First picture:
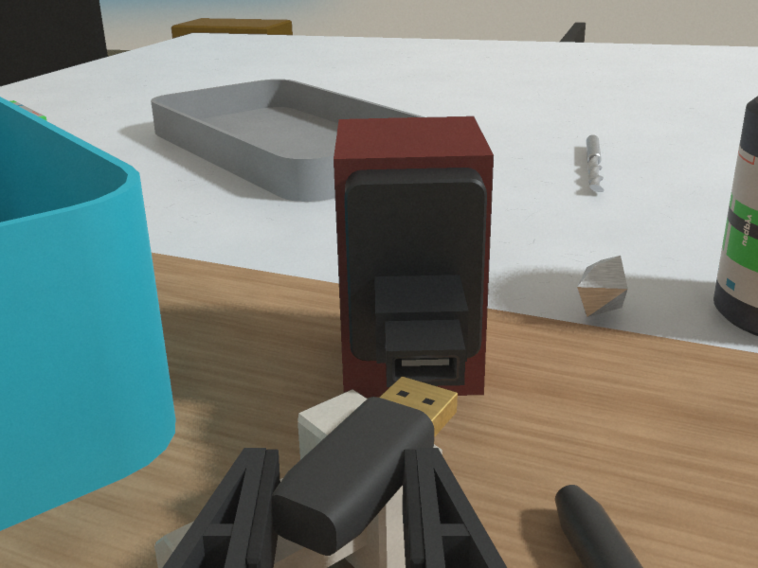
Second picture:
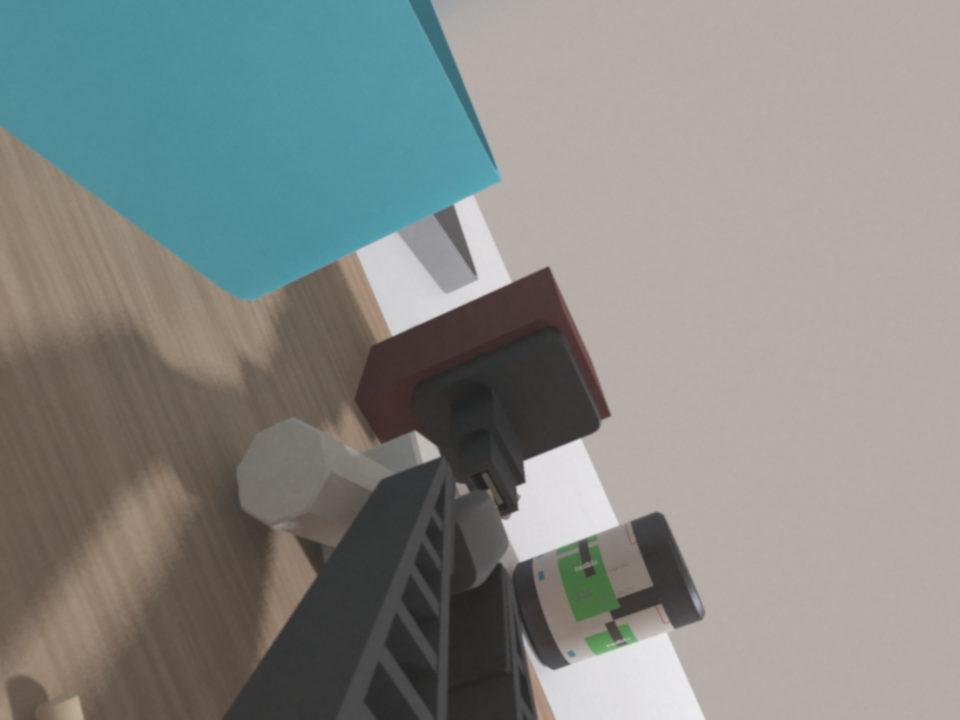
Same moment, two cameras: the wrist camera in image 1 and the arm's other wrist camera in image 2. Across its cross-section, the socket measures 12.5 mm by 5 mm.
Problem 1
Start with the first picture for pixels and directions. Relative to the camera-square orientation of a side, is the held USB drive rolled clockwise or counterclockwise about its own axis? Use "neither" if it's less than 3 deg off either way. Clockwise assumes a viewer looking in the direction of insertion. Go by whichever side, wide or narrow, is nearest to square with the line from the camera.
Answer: counterclockwise

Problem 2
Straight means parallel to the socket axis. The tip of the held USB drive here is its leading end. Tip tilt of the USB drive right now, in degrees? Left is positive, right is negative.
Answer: -30°

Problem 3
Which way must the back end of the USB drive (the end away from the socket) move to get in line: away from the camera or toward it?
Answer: Away from the camera

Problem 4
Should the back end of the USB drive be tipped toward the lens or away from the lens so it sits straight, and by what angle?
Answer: Away from the lens, 5°
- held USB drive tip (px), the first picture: [429, 393]
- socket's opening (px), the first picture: [425, 368]
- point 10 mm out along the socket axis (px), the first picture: [429, 395]
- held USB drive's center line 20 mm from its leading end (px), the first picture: [377, 447]
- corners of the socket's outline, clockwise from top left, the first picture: [394, 358], [456, 357], [456, 378], [395, 379]
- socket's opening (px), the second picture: [489, 492]
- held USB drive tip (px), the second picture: [490, 516]
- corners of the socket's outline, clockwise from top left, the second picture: [468, 476], [487, 468], [509, 507], [490, 515]
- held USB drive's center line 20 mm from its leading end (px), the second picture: [473, 532]
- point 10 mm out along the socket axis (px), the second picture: [490, 518]
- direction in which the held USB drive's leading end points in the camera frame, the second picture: [0.20, 0.06, 0.98]
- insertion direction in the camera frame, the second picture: [0.00, -0.42, 0.91]
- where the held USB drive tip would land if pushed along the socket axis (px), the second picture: [489, 492]
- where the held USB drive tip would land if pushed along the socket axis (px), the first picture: [425, 368]
